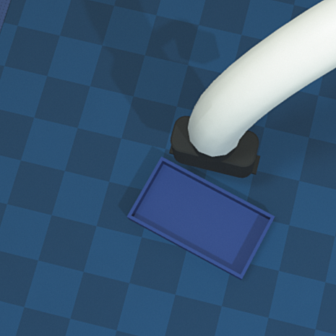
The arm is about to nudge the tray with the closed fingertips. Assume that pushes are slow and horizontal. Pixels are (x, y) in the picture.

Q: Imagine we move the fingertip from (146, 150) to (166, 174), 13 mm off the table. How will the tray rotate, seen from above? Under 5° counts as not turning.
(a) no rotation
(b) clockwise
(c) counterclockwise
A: a
